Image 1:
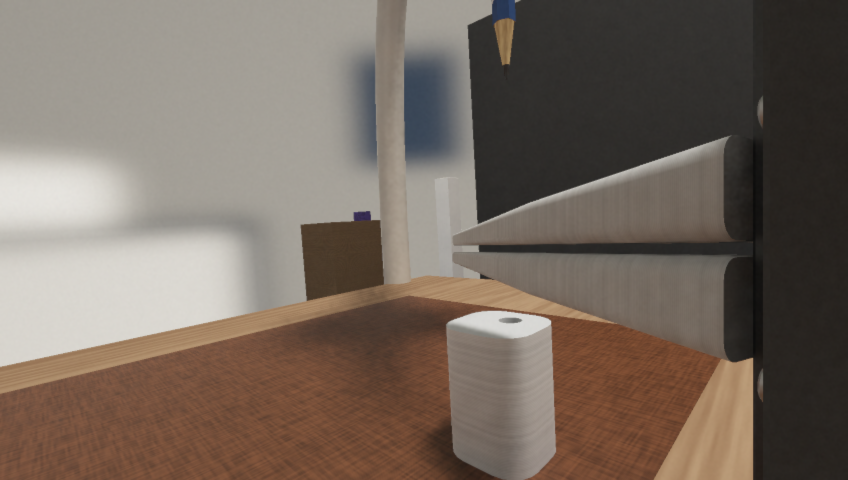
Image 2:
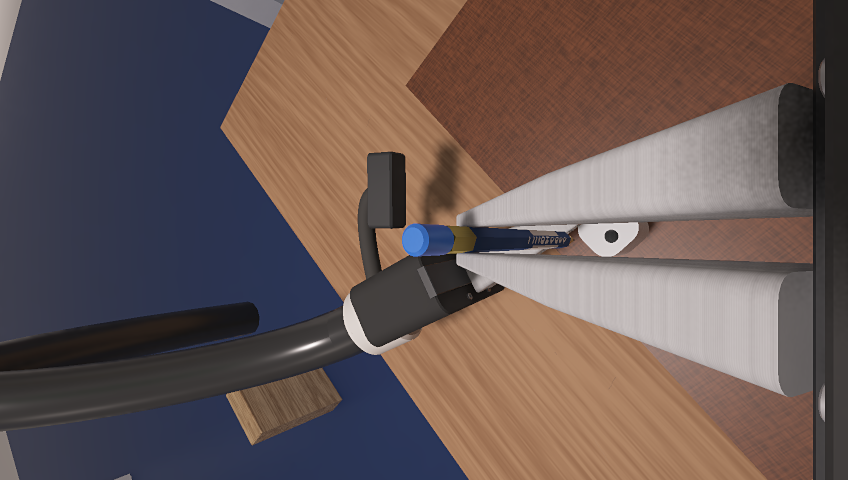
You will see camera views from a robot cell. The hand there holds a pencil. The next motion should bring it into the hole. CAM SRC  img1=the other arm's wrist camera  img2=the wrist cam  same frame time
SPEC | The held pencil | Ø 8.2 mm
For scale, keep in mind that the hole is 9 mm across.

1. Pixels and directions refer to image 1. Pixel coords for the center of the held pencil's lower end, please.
[506, 79]

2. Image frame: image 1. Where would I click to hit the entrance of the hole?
[510, 320]

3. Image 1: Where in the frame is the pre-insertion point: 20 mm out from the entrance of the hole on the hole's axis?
[507, 268]

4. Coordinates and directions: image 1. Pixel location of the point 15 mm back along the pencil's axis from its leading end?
[504, 36]

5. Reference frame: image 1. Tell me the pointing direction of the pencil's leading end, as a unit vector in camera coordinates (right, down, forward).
[0.06, 1.00, 0.07]

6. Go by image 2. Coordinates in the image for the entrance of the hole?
[611, 236]

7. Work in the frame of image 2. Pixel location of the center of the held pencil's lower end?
[573, 240]

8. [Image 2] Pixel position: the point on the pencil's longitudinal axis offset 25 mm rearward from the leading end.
[558, 240]

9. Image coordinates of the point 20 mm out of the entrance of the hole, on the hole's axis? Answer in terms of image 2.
[604, 236]

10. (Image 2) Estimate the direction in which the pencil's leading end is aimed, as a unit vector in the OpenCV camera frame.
[0.55, 0.00, 0.84]

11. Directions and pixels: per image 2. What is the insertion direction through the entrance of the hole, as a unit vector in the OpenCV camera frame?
[0.55, 0.00, 0.84]

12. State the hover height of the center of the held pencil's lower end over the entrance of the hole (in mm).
89

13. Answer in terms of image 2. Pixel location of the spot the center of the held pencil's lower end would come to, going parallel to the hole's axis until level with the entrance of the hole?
[610, 240]

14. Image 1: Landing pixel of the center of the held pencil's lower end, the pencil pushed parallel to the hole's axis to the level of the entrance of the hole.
[516, 320]

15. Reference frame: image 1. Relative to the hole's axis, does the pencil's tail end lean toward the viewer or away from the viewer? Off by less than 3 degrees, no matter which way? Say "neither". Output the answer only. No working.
neither
